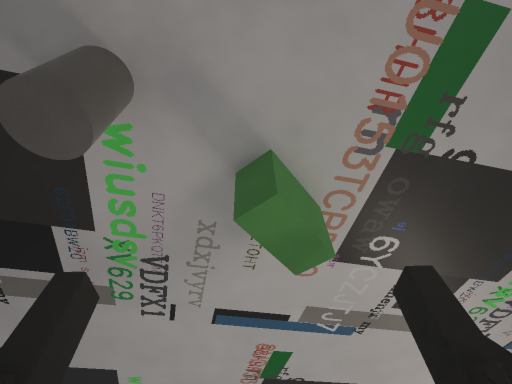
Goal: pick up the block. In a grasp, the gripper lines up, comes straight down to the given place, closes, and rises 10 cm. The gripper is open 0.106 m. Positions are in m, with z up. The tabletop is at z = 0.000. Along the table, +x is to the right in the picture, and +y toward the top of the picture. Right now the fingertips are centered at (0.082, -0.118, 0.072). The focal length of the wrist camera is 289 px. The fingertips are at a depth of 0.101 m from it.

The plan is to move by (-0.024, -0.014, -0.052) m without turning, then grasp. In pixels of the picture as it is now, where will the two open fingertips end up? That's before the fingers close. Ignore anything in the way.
(97, 216) and (302, 214)

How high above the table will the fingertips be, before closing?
0.020 m

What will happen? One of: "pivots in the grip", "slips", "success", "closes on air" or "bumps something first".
bumps something first

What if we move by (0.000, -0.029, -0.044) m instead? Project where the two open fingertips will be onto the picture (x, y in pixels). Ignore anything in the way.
(147, 246) and (347, 243)

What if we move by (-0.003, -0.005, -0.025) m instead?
(116, 240) and (364, 237)

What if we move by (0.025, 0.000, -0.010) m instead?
(173, 260) and (451, 255)

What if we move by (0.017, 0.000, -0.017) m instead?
(155, 246) and (421, 242)

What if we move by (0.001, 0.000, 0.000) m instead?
(95, 285) and (400, 279)

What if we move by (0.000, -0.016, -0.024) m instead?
(128, 259) and (365, 255)

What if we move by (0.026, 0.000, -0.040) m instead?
(189, 208) and (417, 205)
